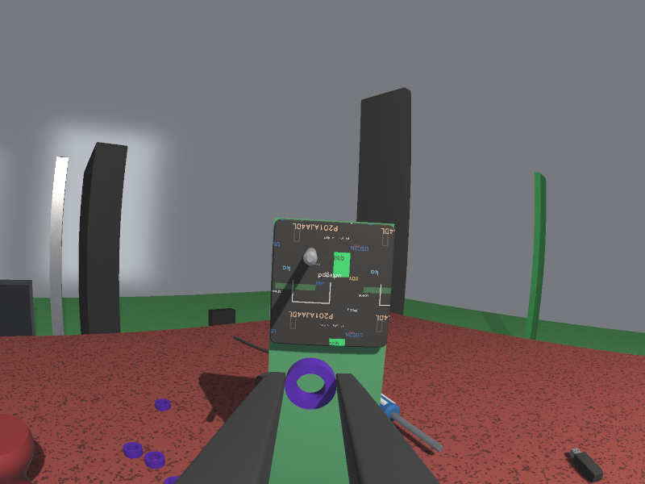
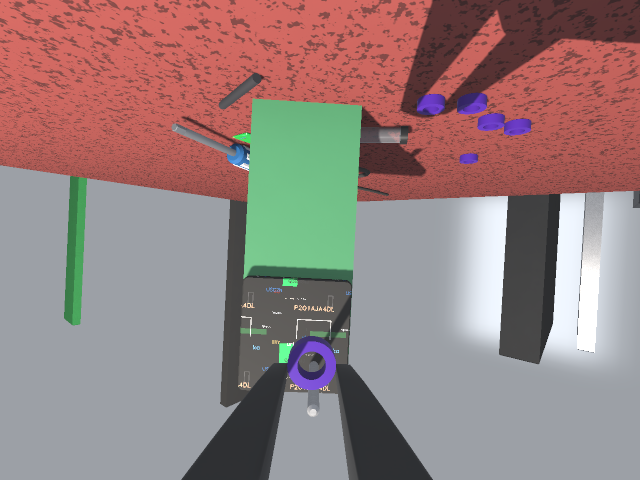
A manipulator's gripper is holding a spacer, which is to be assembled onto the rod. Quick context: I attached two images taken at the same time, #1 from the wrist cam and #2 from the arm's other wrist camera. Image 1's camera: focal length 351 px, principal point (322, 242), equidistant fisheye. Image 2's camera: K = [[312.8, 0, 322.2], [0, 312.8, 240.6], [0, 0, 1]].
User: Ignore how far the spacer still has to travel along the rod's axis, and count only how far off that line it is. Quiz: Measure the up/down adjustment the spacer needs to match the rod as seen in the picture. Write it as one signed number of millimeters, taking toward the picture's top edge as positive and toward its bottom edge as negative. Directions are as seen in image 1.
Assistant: +43.9 mm

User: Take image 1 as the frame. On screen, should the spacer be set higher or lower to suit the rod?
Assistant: higher
